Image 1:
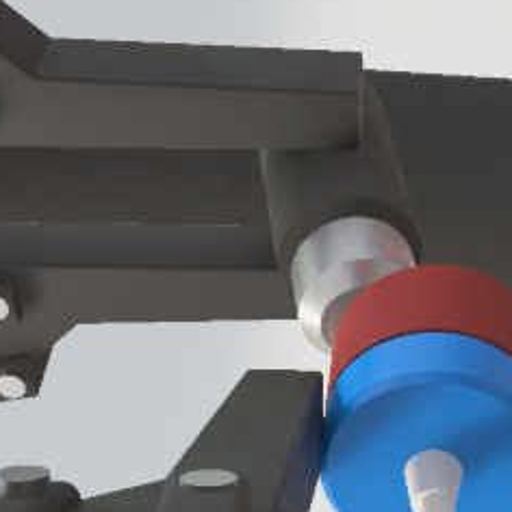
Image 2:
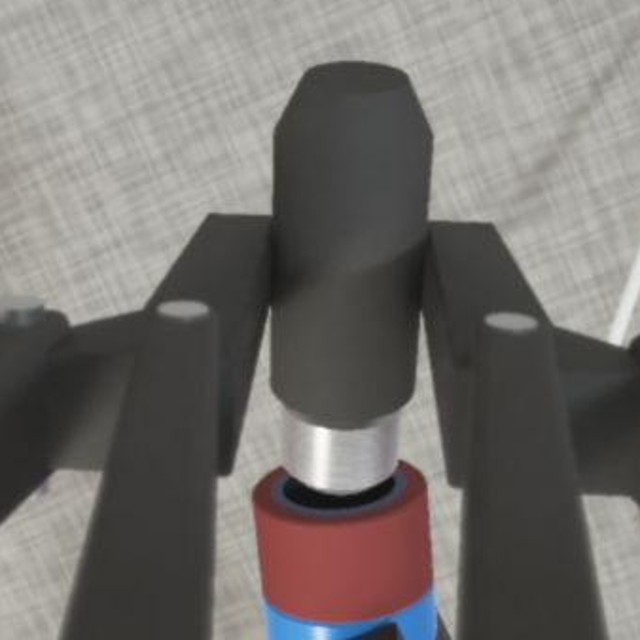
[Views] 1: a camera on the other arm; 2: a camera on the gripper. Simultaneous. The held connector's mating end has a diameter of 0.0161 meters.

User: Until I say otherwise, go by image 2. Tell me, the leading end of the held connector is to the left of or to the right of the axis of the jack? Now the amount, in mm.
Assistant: 0.1 mm right
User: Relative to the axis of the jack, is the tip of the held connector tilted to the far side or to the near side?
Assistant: far side
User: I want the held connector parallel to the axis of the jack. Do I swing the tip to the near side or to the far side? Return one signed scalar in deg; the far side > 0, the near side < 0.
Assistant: -11.0
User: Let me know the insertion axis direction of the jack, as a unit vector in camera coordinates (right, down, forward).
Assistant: [0.10, 0.95, 0.29]
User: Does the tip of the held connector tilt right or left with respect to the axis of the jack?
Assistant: left
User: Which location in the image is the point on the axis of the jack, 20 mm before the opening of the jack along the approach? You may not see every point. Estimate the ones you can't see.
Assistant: (327, 355)
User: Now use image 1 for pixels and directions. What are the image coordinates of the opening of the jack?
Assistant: (436, 354)
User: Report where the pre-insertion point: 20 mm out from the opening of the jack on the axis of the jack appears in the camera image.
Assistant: (438, 274)
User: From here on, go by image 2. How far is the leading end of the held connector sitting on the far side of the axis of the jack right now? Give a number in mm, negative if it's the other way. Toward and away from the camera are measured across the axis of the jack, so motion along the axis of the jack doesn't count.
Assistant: -9.3
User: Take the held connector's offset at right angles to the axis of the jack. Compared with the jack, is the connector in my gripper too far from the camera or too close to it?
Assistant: It's too close to the camera.
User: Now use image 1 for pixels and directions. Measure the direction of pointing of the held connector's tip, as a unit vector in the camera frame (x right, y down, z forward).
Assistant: [0.11, 0.68, -0.72]
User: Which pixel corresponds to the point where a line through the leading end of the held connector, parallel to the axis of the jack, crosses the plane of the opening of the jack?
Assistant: (361, 349)
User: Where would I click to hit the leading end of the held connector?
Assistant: (364, 322)
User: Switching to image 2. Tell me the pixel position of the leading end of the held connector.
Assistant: (338, 470)
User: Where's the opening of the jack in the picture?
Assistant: (338, 485)
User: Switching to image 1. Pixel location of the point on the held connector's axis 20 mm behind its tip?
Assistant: (344, 232)
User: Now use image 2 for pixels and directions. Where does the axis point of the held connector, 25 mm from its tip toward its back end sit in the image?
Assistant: (345, 308)
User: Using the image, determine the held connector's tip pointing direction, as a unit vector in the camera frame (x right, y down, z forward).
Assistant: [0.00, 0.88, 0.47]
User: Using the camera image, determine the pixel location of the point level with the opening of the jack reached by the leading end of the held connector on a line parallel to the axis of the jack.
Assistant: (341, 513)
